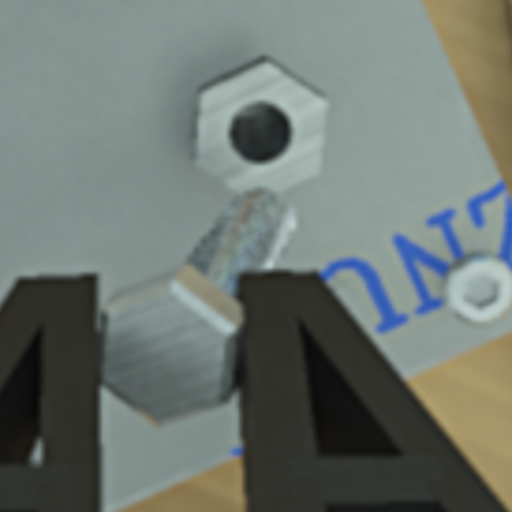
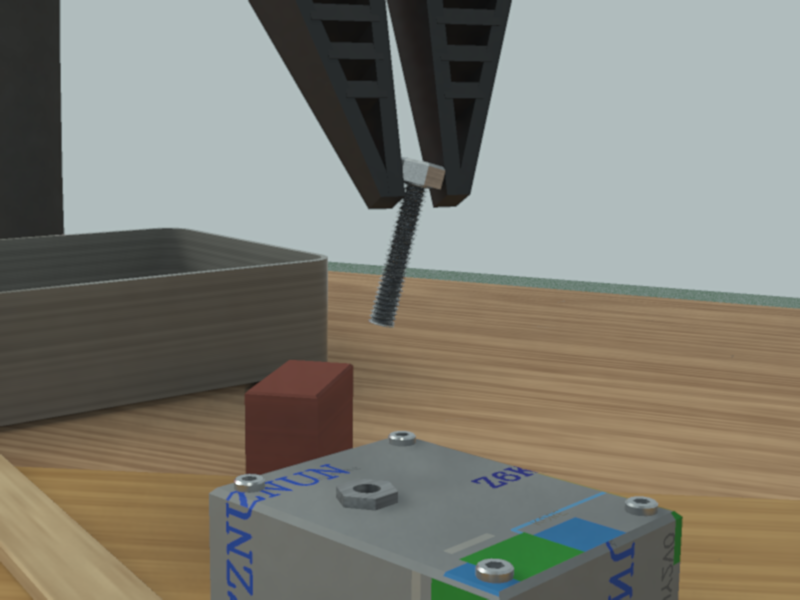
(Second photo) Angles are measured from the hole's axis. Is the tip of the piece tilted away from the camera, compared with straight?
No
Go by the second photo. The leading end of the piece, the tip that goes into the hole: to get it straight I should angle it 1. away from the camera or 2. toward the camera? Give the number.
1
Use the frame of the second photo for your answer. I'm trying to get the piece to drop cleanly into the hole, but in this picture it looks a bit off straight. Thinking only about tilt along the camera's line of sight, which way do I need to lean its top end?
Toward the camera
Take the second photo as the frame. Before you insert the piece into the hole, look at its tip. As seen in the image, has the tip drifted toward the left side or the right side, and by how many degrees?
The left side, 14 degrees
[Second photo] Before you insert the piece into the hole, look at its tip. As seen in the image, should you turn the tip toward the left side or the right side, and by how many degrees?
The right side, 14 degrees
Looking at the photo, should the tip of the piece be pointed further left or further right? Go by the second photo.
It should be pointed further right.
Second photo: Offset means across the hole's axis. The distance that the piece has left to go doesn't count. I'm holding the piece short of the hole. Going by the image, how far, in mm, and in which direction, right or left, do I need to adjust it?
2.3 mm, left
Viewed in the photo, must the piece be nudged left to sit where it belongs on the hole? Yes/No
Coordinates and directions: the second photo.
Yes
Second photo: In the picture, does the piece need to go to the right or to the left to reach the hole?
It needs to go to the left.
